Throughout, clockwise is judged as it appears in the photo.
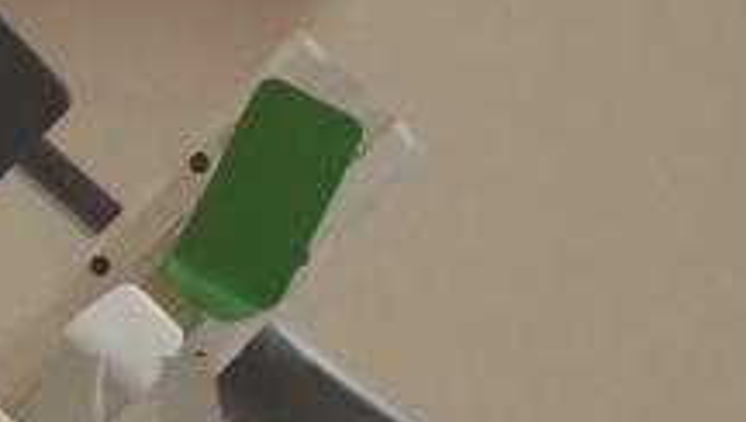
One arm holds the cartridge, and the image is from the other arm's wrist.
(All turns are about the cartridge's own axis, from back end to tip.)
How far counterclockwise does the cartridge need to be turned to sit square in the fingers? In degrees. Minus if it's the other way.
-17
